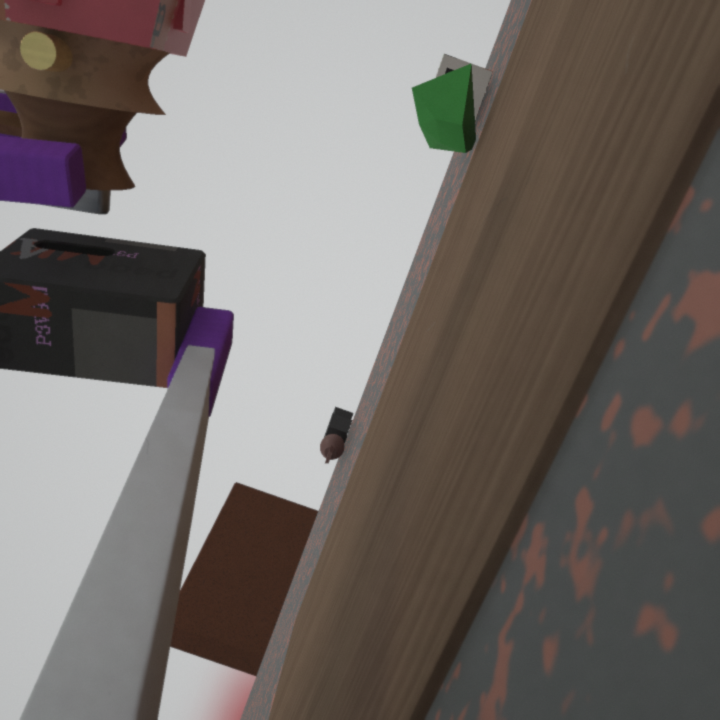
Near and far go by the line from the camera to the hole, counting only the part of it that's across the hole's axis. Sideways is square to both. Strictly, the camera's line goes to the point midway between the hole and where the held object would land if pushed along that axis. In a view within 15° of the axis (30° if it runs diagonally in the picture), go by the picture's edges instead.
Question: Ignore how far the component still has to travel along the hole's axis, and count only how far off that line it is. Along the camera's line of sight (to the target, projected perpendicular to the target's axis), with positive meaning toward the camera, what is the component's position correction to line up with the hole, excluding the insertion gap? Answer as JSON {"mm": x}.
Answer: {"mm": -3}
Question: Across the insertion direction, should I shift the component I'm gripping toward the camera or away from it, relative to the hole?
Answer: I should shift it away from the camera.
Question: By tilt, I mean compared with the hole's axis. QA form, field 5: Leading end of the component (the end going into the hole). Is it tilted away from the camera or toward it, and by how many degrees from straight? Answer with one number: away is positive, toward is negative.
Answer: -6.4°
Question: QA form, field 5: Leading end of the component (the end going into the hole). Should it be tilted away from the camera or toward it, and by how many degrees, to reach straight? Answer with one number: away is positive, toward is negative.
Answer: 6.4°
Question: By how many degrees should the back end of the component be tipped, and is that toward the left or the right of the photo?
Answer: 4.2°, toward the left.
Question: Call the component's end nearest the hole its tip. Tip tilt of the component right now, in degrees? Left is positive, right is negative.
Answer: +4.2°
